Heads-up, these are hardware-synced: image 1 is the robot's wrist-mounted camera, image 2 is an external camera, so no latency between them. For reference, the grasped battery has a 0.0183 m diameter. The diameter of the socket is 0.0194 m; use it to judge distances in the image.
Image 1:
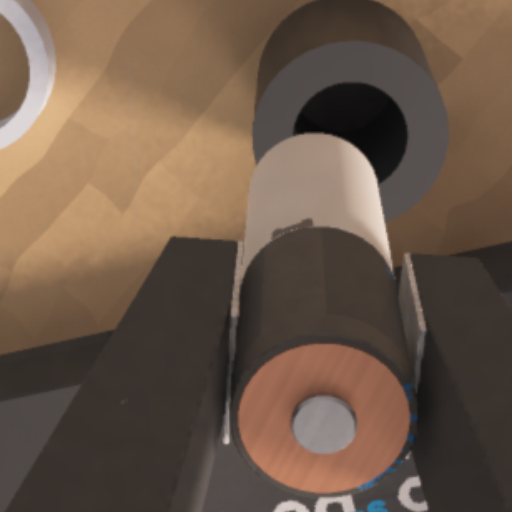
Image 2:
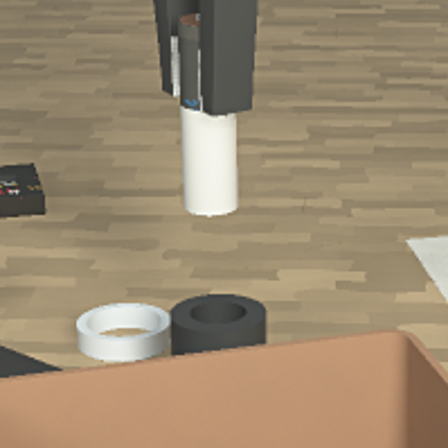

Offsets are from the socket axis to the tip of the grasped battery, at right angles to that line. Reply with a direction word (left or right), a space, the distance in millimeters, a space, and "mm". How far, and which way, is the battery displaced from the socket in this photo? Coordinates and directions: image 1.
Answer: left 6 mm
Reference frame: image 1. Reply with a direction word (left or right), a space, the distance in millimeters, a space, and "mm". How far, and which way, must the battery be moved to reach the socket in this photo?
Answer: right 6 mm
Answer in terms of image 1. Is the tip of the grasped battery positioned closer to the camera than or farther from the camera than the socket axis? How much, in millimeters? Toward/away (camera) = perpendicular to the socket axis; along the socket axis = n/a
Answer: 3 mm closer
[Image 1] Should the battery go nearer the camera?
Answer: No
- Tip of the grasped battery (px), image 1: (313, 194)
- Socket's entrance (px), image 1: (349, 138)
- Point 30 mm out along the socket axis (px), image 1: (358, 198)
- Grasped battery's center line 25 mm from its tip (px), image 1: (316, 261)
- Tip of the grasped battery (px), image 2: (210, 207)
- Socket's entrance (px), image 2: (218, 312)
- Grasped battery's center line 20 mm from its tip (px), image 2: (209, 150)
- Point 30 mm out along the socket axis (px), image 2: (215, 229)
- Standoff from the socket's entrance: 36 mm
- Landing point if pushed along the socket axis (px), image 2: (213, 304)
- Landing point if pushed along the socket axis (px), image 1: (309, 123)
